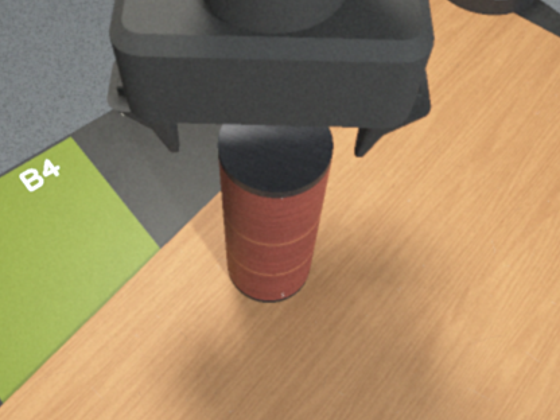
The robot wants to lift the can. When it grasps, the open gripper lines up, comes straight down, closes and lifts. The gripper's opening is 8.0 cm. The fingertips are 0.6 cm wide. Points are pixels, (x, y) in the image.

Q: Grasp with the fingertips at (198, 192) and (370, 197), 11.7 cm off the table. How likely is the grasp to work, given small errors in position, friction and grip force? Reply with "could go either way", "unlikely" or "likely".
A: could go either way
